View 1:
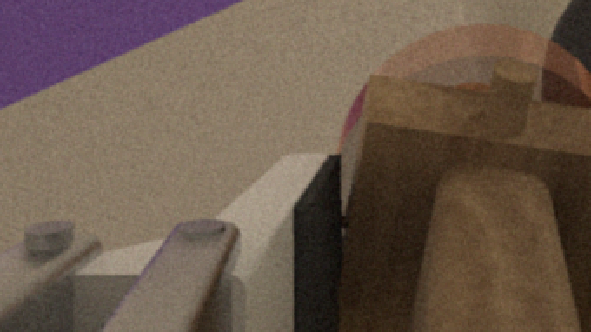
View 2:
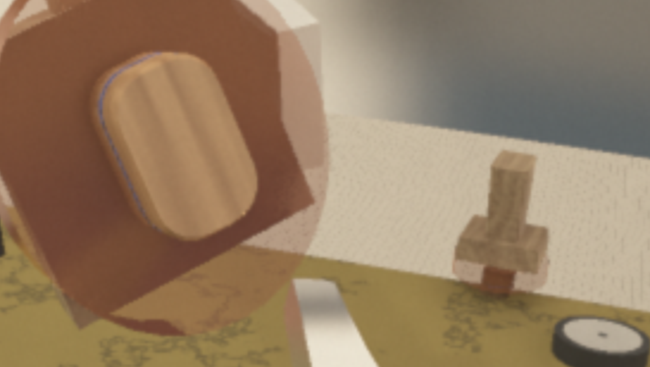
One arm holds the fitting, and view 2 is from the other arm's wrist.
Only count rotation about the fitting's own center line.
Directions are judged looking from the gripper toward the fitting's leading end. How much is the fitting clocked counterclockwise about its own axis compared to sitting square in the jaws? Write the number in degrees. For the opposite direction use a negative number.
-11

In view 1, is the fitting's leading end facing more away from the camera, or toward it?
Away

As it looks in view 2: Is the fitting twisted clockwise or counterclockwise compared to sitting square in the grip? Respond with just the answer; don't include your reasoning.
Counterclockwise
